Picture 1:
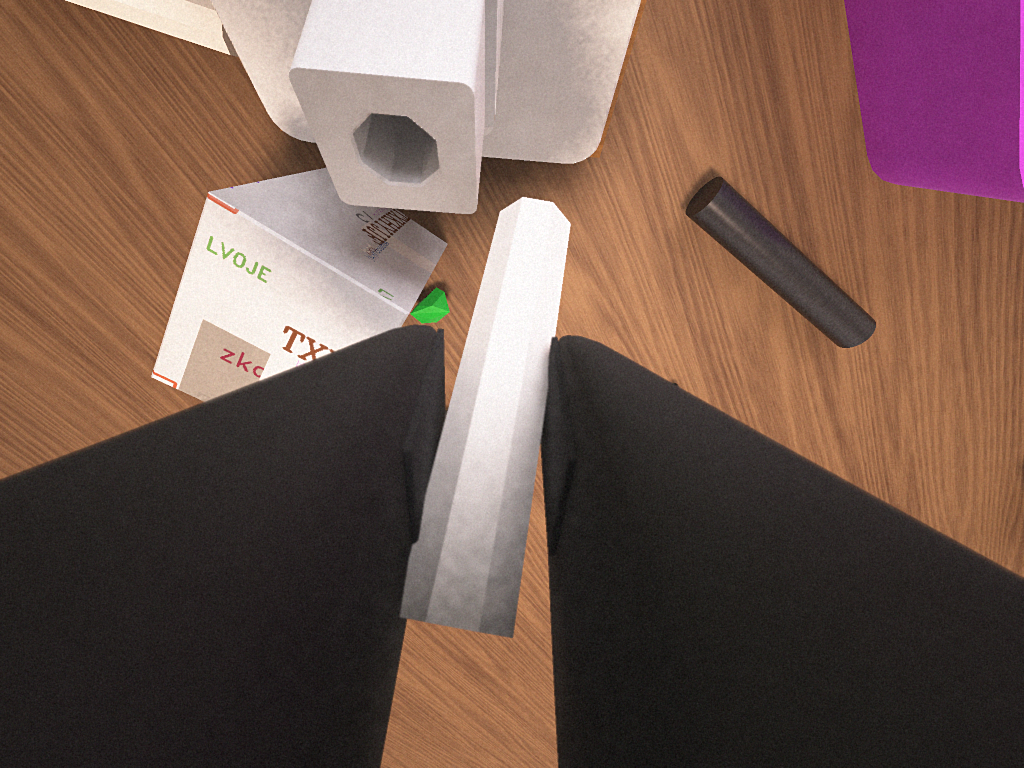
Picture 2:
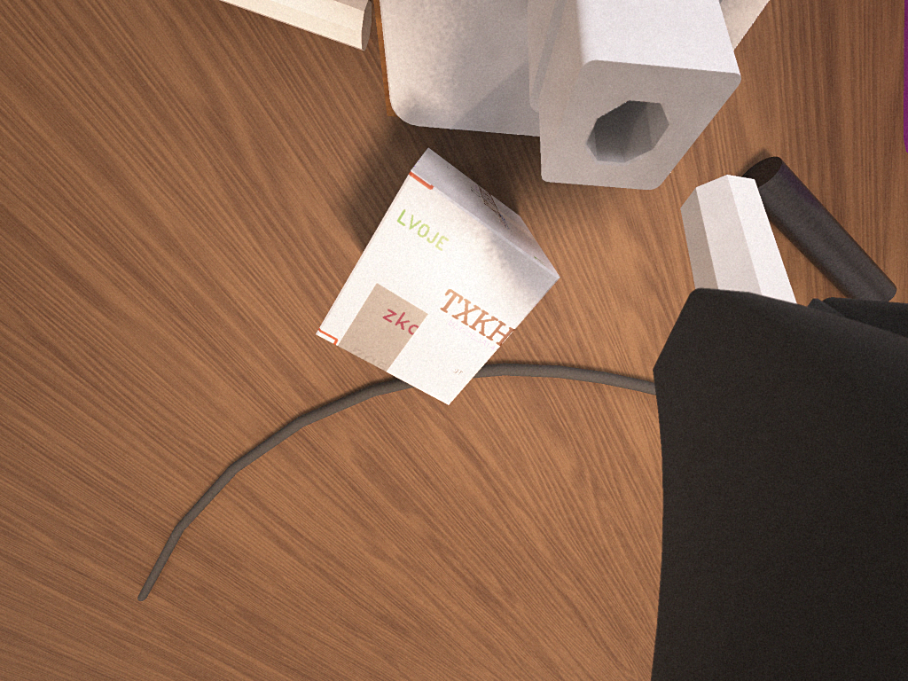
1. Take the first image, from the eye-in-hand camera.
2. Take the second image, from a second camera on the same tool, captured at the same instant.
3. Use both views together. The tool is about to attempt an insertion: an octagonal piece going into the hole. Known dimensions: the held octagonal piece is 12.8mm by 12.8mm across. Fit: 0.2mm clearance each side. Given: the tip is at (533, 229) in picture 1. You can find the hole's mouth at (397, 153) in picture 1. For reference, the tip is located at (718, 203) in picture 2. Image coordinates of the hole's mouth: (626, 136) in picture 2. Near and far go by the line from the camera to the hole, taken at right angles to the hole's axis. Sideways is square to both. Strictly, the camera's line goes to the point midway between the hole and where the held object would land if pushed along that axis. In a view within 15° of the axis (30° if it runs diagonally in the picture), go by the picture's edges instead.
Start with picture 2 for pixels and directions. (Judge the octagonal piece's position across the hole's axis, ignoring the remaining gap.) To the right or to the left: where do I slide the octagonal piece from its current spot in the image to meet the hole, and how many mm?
To the left, 12.8 mm

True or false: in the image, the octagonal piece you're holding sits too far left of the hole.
False

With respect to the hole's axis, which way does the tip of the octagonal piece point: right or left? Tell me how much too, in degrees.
0 deg

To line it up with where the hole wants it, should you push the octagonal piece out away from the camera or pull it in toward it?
Pull in

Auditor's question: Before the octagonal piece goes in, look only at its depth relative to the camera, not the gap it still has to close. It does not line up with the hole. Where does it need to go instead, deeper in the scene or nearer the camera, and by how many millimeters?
Nearer the camera, 22.2 mm

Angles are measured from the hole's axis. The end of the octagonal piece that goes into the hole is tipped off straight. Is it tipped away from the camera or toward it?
away
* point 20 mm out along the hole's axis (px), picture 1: (379, 255)
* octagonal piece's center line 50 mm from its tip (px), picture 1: (480, 496)
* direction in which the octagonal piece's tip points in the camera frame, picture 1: [0.16, -0.86, 0.49]
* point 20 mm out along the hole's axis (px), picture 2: (639, 226)
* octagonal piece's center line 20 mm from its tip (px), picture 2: (737, 278)
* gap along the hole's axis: 5.0 mm
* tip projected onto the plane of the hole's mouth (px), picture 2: (714, 184)
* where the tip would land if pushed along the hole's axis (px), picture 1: (534, 207)

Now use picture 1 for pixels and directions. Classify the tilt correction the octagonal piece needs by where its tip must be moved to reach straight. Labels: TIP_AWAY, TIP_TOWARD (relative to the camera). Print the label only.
TIP_TOWARD

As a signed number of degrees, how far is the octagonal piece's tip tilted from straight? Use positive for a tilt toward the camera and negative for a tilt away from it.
-9°
